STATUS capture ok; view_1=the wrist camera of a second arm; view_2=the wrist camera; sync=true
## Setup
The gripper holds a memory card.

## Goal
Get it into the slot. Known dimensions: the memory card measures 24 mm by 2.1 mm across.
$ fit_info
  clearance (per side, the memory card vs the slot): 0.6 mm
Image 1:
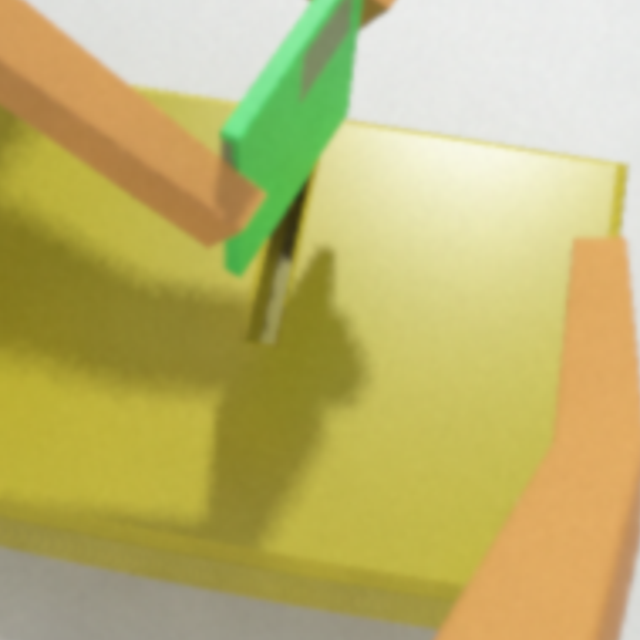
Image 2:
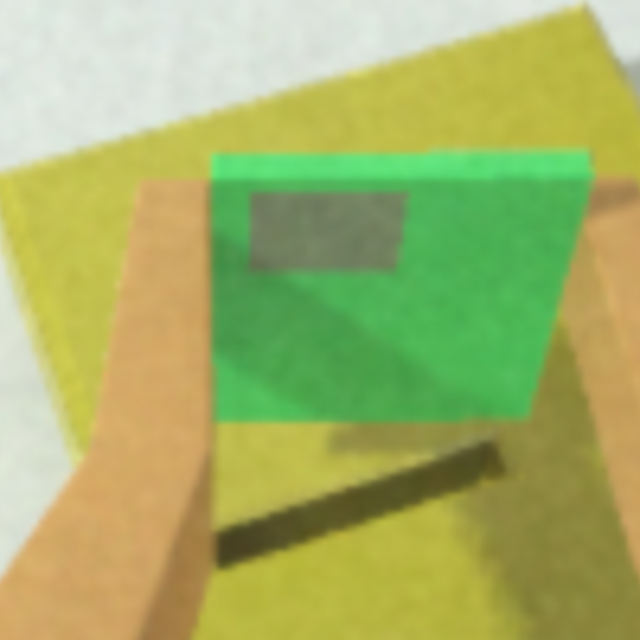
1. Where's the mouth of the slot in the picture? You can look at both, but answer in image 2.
(359, 501)

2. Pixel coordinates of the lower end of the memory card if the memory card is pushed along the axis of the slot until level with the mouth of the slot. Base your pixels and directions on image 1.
(293, 248)

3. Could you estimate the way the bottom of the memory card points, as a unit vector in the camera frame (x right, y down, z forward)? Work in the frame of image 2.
[0.00, 0.64, 0.76]

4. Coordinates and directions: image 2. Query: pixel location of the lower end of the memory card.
(367, 411)

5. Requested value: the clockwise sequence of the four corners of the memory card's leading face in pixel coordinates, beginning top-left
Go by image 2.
(207, 400), (524, 396), (527, 420), (208, 424)

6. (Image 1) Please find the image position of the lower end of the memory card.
(288, 190)

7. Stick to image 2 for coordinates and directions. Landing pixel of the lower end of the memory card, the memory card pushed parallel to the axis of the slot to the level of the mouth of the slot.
(354, 484)

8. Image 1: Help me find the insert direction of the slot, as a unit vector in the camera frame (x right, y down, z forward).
[-0.09, 0.53, 0.84]

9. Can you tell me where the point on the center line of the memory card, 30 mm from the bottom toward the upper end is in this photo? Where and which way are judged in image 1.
(295, 50)

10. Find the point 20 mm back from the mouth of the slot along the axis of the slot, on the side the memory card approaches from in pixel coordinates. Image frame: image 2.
(378, 399)

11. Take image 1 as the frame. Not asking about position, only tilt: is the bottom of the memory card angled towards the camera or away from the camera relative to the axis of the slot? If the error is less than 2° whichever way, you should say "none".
away

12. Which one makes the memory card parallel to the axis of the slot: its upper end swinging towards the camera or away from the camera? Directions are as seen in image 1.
away

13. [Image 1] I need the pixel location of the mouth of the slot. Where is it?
(280, 244)

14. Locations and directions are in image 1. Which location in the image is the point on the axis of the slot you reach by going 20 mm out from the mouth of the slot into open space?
(272, 162)

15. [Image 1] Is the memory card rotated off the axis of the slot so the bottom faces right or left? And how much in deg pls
left, 3.5°

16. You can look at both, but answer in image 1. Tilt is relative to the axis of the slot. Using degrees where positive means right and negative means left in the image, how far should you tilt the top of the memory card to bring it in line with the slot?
-3.5°

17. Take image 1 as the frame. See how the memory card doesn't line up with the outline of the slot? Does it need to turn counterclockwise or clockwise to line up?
counterclockwise

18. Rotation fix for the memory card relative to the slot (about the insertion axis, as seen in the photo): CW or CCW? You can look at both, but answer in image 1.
CCW

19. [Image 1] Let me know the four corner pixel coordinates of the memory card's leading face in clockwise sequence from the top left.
(332, 106), (348, 114), (240, 279), (224, 270)

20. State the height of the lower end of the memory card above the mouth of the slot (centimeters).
1.4 cm
